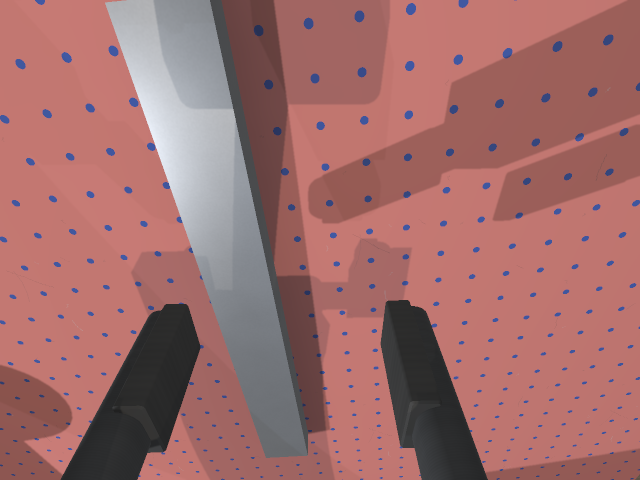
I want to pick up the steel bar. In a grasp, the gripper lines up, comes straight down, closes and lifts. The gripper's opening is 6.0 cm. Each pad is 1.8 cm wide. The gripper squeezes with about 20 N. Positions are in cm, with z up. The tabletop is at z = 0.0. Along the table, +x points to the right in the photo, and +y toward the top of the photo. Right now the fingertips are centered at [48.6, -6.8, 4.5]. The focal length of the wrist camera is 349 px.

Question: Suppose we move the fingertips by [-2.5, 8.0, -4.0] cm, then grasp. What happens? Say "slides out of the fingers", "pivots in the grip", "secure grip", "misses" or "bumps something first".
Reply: pivots in the grip

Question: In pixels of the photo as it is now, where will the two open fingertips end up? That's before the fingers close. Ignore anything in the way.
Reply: [91, 27] and [299, 24]

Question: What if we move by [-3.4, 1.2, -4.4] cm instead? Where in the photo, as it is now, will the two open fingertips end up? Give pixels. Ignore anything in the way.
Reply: [135, 223] and [283, 221]

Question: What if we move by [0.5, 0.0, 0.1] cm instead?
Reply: [211, 328] and [399, 324]
